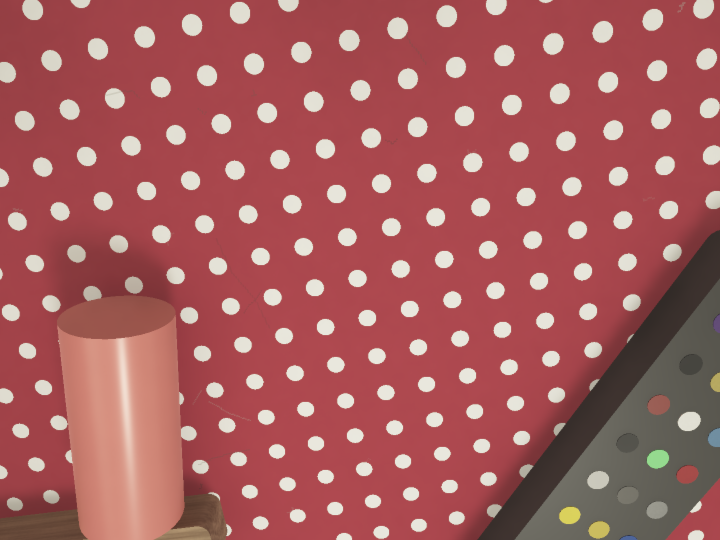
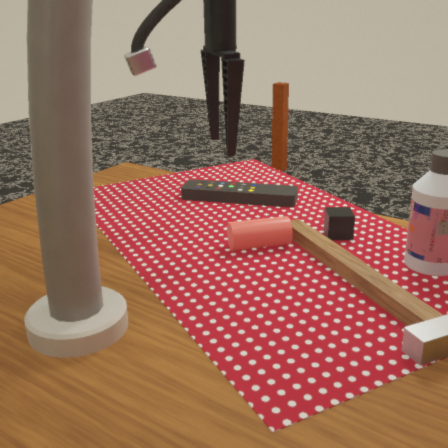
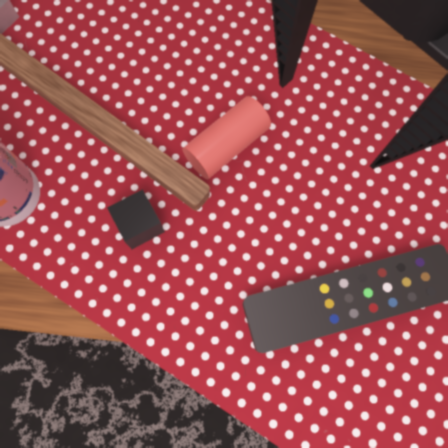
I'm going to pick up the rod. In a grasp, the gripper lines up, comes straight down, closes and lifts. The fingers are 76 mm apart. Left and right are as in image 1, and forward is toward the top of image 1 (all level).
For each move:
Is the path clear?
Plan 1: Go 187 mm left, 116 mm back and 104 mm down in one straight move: No.
